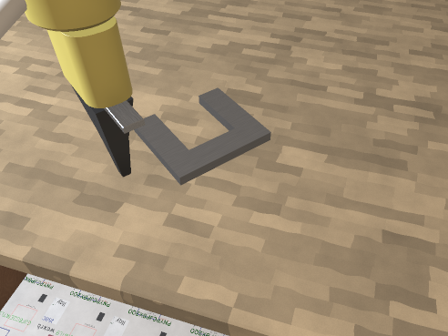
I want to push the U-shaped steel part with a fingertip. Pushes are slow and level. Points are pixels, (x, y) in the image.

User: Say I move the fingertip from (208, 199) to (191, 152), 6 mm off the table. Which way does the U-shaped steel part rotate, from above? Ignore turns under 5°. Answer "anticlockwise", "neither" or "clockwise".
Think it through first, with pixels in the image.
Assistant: In the image, it goes mostly up.
The center of mass is at (205, 135).
The push's line passes left of the center of mass.
Pushing up, left of the center of mass, turns it clockwise.
Answer: clockwise
